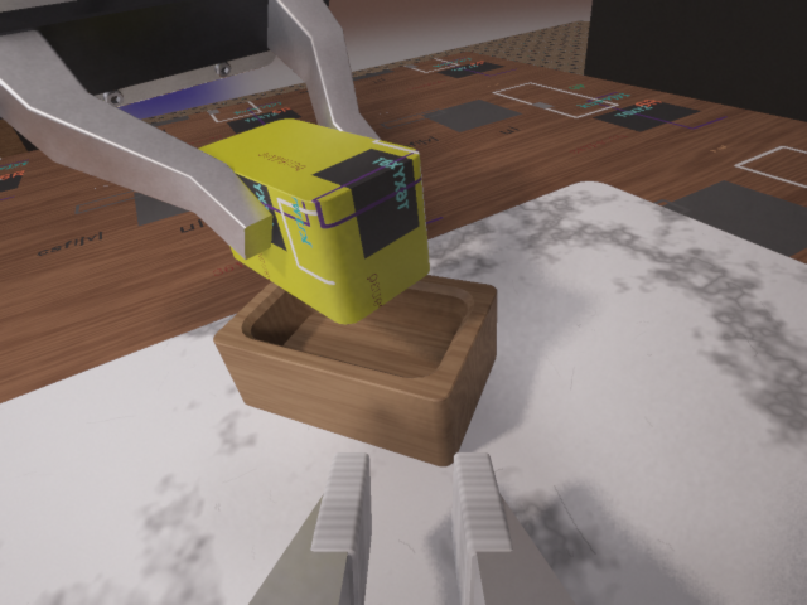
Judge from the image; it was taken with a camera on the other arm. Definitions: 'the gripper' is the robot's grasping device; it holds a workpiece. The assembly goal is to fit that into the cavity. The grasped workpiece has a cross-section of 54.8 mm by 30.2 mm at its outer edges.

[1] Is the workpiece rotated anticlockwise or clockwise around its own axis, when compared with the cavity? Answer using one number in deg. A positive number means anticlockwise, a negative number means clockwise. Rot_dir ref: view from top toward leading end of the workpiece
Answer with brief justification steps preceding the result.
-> Across its leading end, its midline runs from (280,287) to (367,237)
Matched to the cavity, that would run from (295,292) to (352,233)
So it's rolled about 21° clockwise
So: -21

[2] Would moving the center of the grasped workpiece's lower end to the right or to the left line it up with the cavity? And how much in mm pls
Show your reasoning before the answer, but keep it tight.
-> Leading end at (326,261), cavity at (357,312)
Gap along the axis ≈ 16.4 mm
Pushed straight in, it lands at (338,307)
Its miss has a component of 17.2 px to the left
Scale that way ≈ 3.44 px/mm
Offset = 17.2 / 3.44 = 5.0 mm
So: right, 5.0 mm

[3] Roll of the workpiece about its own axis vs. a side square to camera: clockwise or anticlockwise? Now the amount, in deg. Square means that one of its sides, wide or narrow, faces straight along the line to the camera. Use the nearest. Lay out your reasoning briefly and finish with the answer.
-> Across its leading end, its midline runs from (280,287) to (367,237)
Square to the camera, that would run from (271,273) to (379,248)
So it's rolled about 30° anticlockwise
So: anticlockwise, 30°

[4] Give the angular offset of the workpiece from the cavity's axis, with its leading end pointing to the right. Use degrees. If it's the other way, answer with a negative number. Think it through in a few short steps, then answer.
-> Leading end at (326,261)
30 mm back along its center line: (298,152)
If it were straight, that would be at (298,152)
The difference has a component of 0.0 px to the left
At about 4.33 px/mm, that's 0.0 / 4.33 = 0.0 mm
Its top leans asin(0.0 / 30) = 0° that way
So: 0

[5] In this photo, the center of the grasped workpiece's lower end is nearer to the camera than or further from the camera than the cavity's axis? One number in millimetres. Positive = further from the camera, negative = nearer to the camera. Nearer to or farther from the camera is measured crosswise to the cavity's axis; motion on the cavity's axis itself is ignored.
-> 4.3

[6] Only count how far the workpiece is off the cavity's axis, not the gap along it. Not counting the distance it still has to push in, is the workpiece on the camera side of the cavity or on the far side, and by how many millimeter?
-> On the far side, 4.3 mm.
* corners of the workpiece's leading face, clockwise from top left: (228,254), (311,213), (437,268), (347,330)
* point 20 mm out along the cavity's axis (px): (343,253)
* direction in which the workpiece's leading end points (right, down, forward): [0.10, 0.77, 0.63]
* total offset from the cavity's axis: 6.6 mm
